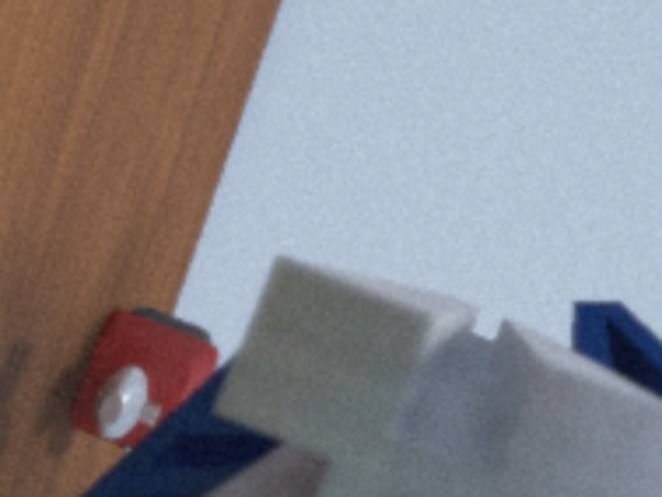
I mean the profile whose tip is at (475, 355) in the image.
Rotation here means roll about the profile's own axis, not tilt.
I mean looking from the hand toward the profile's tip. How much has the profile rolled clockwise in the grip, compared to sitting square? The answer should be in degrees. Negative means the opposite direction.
22
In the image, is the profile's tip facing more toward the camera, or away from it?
away
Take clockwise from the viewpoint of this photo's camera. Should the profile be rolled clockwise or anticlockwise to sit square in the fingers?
anticlockwise
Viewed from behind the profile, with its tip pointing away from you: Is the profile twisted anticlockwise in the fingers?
no
